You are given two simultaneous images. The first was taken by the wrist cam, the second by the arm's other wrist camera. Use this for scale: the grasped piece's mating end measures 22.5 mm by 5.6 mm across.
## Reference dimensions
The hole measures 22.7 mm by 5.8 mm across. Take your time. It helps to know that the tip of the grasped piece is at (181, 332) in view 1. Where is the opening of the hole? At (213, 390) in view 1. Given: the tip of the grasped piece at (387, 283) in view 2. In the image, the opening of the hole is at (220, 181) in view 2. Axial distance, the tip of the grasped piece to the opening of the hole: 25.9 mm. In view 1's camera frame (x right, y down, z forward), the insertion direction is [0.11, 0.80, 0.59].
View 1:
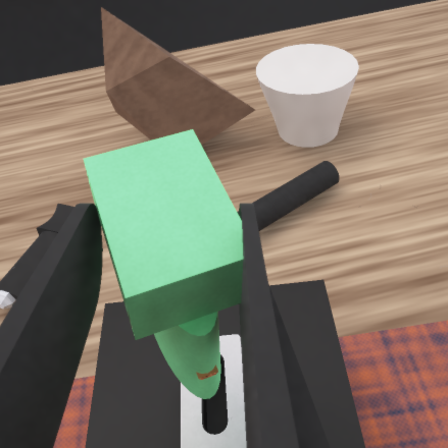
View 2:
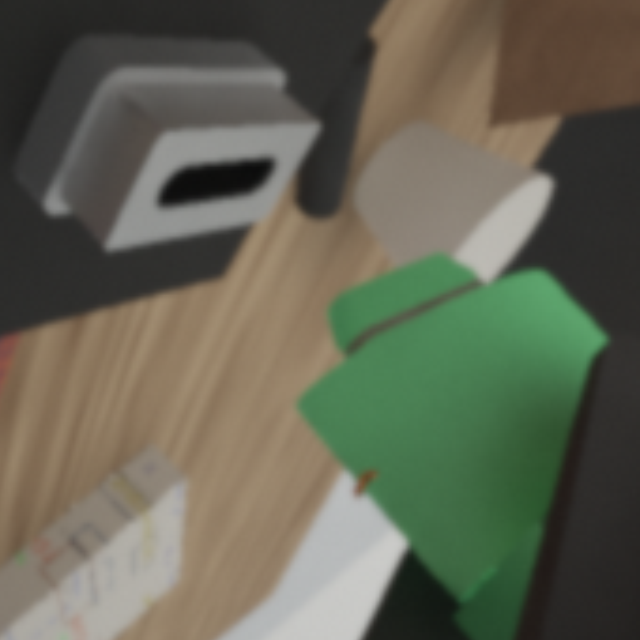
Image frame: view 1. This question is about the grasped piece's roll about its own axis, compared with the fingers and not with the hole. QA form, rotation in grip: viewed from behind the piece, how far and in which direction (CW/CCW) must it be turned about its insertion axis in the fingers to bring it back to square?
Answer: 21° CW
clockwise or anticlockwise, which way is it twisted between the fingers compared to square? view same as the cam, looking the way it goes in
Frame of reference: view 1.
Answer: anticlockwise
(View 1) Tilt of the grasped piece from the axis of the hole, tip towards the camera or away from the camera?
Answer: Away
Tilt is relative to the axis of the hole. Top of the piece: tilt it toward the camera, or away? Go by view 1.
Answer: Away
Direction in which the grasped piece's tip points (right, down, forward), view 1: [0.02, 0.73, 0.68]
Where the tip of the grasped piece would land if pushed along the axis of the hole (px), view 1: (195, 392)
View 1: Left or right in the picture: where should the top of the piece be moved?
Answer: Left
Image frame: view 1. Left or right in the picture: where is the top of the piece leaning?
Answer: Right
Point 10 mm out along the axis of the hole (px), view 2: (273, 231)
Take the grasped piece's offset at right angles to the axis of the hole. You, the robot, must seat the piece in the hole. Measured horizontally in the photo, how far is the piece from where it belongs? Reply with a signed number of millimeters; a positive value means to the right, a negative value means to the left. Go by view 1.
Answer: -5 mm
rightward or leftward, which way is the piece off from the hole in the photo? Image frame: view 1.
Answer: leftward
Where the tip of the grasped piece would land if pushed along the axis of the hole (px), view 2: (238, 149)
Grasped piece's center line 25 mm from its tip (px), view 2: (529, 443)
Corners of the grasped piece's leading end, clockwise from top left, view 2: (335, 293), (447, 248), (433, 273), (322, 320)
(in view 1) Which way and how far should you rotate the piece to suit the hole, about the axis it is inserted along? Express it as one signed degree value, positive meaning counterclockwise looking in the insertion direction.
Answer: -18°
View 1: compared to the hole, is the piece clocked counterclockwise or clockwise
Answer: counterclockwise
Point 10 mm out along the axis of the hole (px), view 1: (209, 369)
